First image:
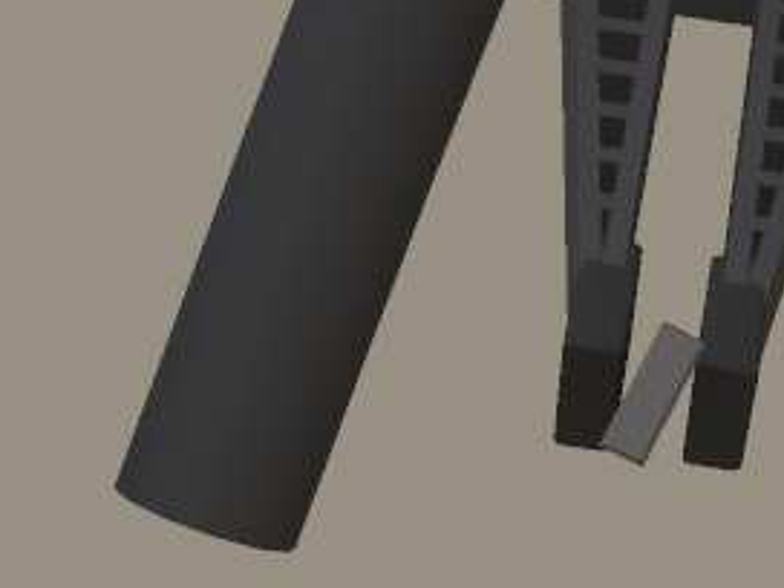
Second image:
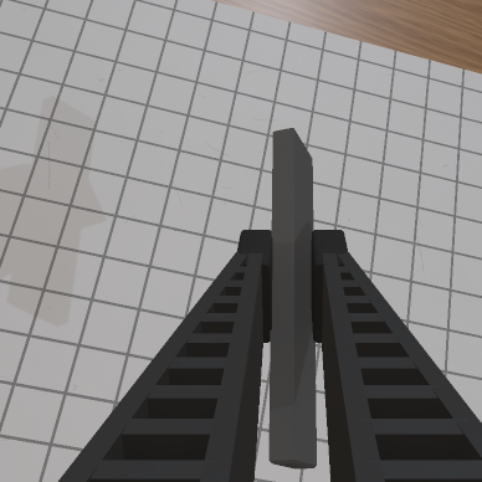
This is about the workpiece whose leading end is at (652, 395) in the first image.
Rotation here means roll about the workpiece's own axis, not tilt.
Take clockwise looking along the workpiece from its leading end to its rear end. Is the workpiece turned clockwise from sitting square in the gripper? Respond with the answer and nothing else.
Yes
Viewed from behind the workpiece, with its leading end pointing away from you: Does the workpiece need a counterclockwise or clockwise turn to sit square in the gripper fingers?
Clockwise
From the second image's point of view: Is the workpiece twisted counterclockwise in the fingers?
Yes
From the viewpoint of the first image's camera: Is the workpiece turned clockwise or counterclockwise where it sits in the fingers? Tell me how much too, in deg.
Clockwise, 19 deg
